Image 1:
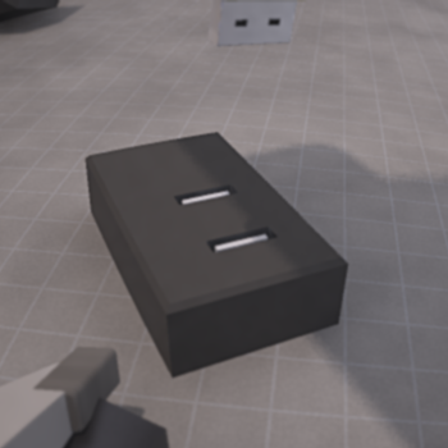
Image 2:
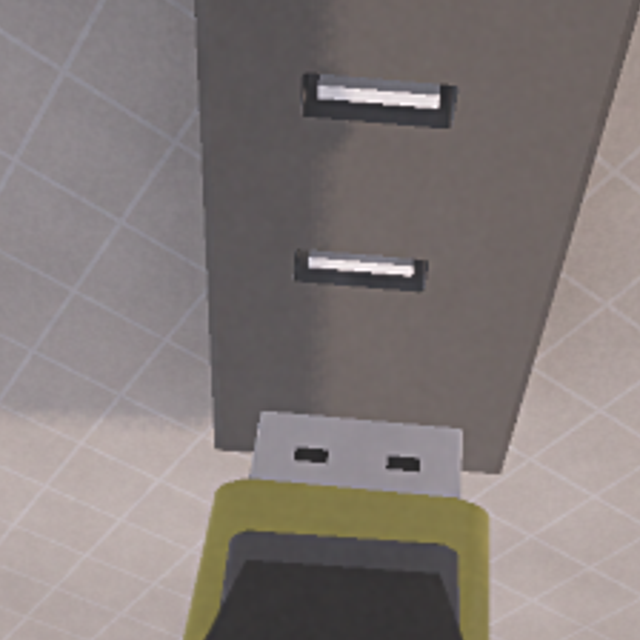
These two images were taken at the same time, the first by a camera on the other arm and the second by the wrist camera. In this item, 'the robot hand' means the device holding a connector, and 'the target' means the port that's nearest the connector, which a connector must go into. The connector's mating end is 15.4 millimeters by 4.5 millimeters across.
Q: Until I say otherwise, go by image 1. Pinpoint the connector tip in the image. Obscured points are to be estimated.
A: (249,41)

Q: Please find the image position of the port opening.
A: (241,239)

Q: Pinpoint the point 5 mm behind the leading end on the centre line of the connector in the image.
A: (253,16)

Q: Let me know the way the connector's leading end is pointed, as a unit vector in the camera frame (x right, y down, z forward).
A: [-0.19, 0.74, 0.65]

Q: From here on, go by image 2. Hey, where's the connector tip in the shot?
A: (360,438)

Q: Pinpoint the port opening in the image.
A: (378,101)

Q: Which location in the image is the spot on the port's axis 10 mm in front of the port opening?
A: (374,160)

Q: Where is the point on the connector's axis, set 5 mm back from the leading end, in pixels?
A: (355,485)

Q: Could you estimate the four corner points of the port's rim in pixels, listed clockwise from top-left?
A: (301,72), (459,85), (451,129), (299,116)

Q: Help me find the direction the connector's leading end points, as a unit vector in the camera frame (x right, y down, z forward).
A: [0.10, -0.78, 0.62]

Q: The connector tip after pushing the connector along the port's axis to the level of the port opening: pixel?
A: (381,107)

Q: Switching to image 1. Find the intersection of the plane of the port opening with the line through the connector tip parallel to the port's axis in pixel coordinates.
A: (239,238)

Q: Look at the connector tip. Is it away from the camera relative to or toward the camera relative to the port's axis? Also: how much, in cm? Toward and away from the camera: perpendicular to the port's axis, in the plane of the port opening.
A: Away, 0.04 cm

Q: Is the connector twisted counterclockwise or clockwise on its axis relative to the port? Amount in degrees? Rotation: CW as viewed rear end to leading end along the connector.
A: Counterclockwise, 2°

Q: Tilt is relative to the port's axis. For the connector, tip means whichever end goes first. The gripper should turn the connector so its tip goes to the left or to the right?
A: So the tip goes to the right.

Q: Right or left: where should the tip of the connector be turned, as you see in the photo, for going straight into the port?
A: right
